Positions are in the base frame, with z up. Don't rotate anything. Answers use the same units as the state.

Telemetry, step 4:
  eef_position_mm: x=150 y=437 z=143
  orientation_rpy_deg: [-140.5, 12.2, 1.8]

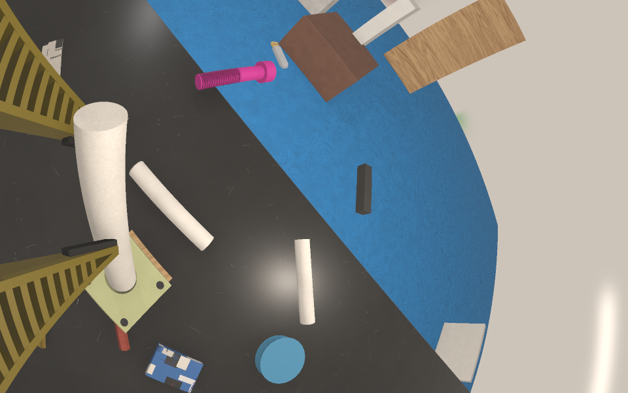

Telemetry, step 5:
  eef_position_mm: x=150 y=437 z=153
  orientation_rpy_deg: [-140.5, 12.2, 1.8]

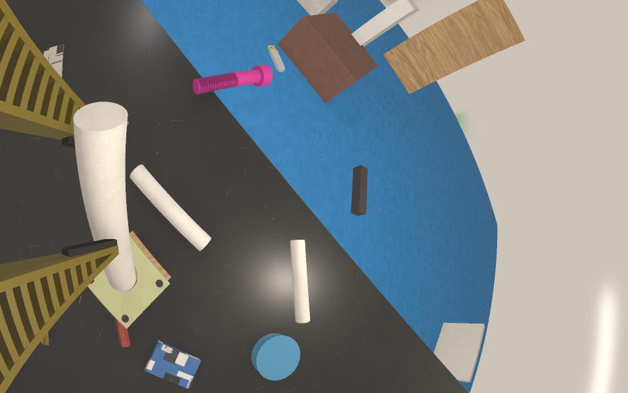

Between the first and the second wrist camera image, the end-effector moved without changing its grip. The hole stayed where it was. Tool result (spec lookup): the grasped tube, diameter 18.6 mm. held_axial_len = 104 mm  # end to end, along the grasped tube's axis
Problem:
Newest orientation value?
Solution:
[-140.5, 12.2, 1.8]
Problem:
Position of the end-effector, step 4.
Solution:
x=150 y=437 z=143
